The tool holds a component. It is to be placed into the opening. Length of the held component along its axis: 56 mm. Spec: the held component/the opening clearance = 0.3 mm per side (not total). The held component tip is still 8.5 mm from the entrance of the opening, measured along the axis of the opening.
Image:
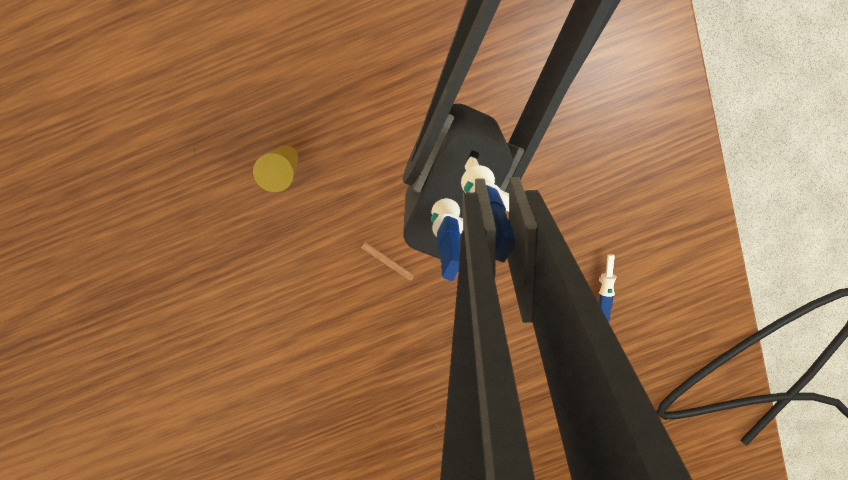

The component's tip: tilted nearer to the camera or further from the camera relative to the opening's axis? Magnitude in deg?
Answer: Nearer, 2 degrees

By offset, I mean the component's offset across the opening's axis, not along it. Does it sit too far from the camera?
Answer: No.

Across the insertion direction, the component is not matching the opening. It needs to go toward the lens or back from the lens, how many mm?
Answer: Back from the lens, 1.5 mm.

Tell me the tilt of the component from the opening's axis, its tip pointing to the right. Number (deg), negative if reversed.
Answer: -3

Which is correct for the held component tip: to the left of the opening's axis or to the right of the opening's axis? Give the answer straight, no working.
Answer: Left

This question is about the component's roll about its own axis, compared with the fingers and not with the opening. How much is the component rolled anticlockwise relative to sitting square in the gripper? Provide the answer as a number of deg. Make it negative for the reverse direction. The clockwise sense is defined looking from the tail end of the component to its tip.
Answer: -30

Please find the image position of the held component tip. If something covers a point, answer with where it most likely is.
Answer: (470, 163)

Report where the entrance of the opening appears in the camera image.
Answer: (473, 157)

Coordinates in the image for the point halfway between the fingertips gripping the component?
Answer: (496, 220)

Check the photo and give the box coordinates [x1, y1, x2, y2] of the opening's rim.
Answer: [466, 150, 479, 164]

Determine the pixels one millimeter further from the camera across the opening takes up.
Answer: 2.8

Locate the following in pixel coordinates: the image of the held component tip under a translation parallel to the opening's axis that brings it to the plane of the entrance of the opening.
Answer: (468, 154)
